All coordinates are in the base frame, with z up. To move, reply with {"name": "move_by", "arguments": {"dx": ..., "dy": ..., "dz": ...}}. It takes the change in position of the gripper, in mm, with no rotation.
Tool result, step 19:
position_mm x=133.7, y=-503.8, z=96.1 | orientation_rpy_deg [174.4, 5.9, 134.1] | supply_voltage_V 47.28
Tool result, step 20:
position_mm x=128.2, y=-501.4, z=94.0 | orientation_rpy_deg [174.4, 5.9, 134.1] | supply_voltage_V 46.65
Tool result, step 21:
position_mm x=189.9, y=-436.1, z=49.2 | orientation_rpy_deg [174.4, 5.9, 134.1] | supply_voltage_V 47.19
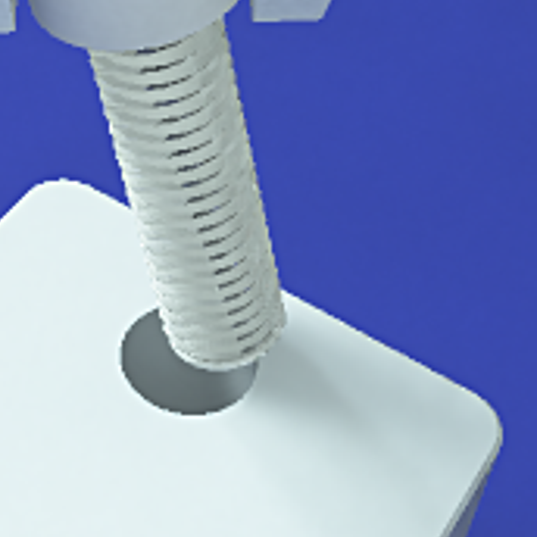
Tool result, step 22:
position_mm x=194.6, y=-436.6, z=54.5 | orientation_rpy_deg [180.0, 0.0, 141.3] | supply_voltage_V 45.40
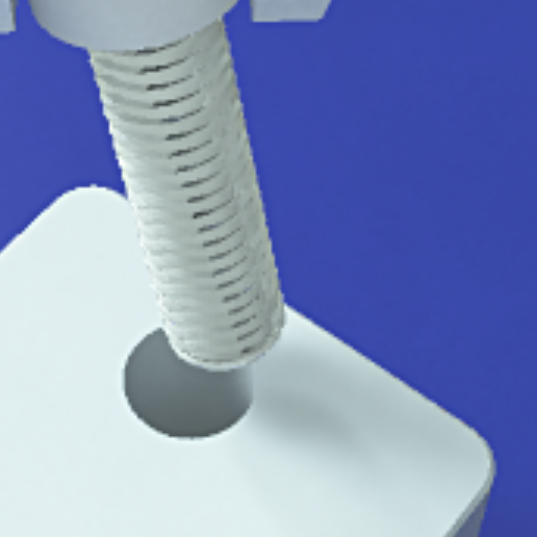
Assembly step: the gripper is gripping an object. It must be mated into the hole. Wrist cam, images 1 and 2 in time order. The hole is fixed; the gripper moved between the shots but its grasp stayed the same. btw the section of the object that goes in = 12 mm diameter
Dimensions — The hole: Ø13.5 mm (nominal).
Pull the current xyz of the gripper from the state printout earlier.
x=194.6, y=-436.6, z=54.5

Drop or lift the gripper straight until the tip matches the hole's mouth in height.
{"name": "move_by", "arguments": {"dx": 0.0, "dy": 0.0, "dz": -7.9}}

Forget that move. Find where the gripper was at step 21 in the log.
x=189.9, y=-436.1, z=49.2
